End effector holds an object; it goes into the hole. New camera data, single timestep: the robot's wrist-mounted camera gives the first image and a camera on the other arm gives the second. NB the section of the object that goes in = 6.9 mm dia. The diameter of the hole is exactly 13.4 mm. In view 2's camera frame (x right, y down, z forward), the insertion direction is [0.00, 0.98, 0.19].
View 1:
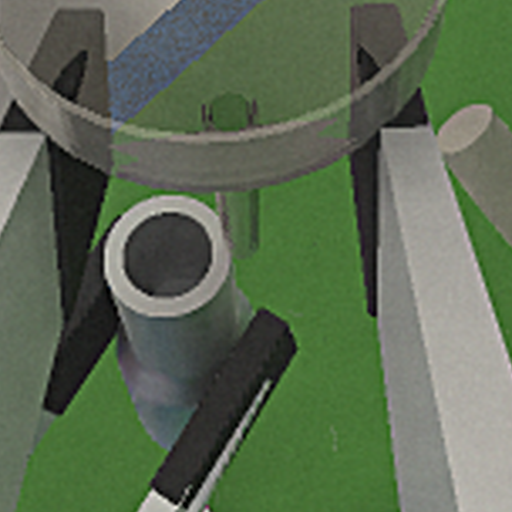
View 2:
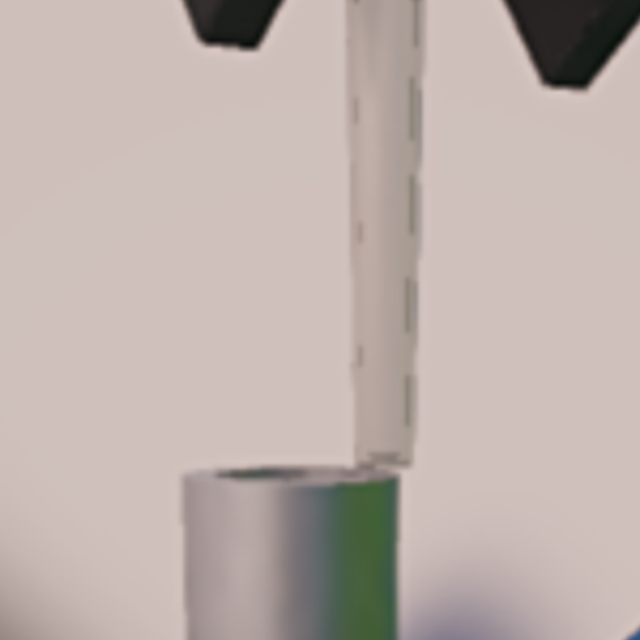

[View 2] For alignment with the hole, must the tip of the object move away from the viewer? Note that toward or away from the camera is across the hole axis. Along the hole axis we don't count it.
no
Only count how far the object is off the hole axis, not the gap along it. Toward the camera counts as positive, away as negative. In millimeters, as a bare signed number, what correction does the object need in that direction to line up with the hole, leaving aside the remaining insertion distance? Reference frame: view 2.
7
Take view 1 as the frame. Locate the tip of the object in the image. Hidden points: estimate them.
(241, 241)
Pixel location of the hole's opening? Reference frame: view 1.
(167, 254)
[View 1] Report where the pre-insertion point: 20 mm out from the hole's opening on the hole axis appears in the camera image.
(154, 198)
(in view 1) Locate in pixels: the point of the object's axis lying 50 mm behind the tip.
(226, 72)
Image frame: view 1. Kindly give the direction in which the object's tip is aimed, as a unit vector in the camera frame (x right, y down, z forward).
[-0.01, 0.58, 0.81]
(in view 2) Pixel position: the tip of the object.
(384, 465)
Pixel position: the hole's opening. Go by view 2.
(291, 473)
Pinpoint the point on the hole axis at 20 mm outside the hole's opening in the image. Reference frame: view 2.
(288, 234)
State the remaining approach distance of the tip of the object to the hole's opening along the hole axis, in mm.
0 mm
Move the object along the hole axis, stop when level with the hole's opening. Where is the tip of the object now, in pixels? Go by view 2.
(384, 466)
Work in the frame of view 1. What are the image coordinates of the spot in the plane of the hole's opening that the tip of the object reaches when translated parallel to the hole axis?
(241, 241)
